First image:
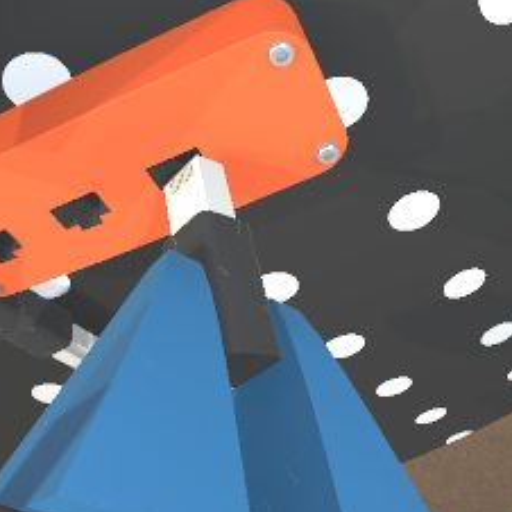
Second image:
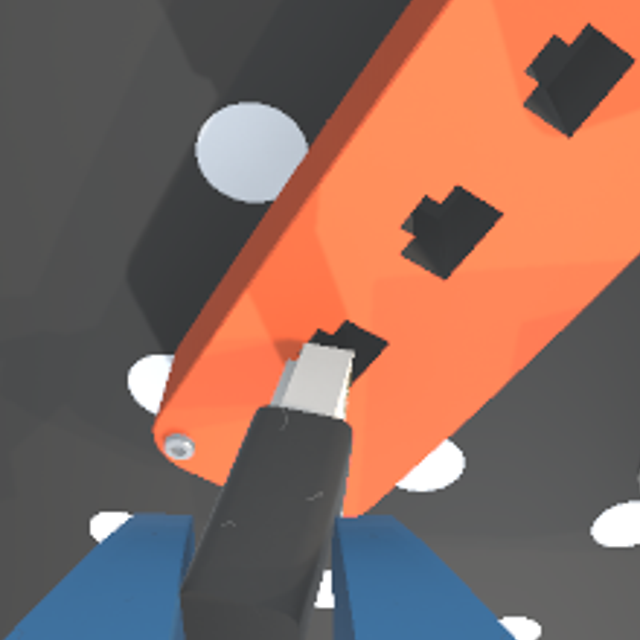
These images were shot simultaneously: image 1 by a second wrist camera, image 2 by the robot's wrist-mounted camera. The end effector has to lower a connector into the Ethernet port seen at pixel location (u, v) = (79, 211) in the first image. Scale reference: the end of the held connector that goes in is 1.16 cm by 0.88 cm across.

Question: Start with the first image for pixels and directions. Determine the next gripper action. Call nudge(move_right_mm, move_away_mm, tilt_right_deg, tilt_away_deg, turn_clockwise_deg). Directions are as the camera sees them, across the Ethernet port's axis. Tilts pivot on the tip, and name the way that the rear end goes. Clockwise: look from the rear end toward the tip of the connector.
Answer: nudge(-24.3, 12.5, -5, -8, 28)
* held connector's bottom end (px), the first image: (192, 175)
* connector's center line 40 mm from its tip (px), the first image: (229, 352)
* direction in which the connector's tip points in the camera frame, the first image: [-0.17, -0.71, 0.68]
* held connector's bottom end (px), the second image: (326, 379)
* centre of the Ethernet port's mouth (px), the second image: (451, 234)
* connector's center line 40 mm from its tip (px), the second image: (246, 613)
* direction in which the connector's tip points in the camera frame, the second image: [0.26, -0.60, 0.76]
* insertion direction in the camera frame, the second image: [0.12, -0.68, 0.73]
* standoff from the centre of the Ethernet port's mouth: 2 mm
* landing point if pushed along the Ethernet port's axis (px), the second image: (327, 368)
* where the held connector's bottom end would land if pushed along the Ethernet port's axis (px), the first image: (191, 167)
